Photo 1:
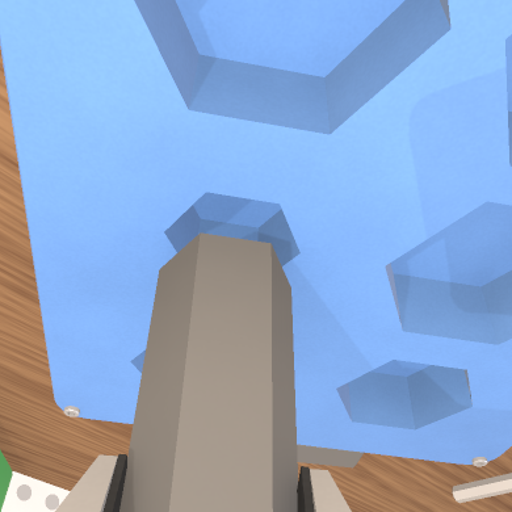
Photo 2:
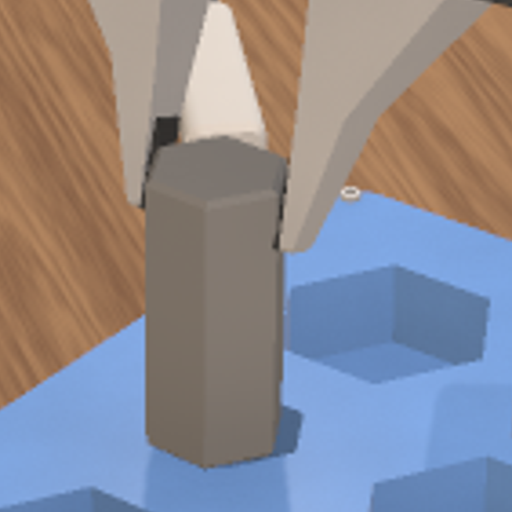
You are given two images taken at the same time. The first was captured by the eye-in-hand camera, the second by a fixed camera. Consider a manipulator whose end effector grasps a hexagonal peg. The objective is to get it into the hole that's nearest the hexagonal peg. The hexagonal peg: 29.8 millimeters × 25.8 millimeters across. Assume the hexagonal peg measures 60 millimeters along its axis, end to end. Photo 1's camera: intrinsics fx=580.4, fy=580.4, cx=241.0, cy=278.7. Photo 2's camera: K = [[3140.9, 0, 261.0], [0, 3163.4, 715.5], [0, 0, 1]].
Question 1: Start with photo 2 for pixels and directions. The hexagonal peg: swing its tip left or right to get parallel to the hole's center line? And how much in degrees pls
1° right
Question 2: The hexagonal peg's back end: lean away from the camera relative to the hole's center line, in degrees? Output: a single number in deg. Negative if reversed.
0
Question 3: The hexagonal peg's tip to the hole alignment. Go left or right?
Right
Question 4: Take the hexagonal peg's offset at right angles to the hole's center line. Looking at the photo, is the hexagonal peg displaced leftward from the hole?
Yes
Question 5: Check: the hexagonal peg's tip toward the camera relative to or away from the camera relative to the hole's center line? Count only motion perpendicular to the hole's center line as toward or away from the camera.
Toward
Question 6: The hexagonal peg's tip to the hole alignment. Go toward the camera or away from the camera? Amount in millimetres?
6.0 mm away
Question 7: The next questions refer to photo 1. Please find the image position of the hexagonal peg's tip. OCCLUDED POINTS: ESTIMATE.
(226, 274)
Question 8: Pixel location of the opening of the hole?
(233, 242)
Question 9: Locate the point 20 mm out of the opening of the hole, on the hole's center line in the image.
(227, 315)
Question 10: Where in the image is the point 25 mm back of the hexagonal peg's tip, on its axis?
(220, 369)
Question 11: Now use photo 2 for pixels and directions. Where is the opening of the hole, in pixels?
(237, 428)
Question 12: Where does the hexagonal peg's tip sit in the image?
(214, 433)
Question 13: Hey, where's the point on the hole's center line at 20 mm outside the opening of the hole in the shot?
(236, 344)
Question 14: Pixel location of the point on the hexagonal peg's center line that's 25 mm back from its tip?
(215, 326)
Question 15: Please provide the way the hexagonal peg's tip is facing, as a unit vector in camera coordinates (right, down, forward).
[-0.02, 0.79, 0.61]
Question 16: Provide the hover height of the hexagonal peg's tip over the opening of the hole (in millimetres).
2.6
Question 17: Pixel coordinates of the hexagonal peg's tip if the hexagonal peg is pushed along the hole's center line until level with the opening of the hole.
(214, 444)
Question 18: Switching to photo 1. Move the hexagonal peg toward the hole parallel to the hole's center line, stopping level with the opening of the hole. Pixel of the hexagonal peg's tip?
(227, 266)
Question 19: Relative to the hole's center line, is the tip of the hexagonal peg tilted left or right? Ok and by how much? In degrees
1° left
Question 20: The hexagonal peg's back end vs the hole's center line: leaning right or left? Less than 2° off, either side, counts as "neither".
neither
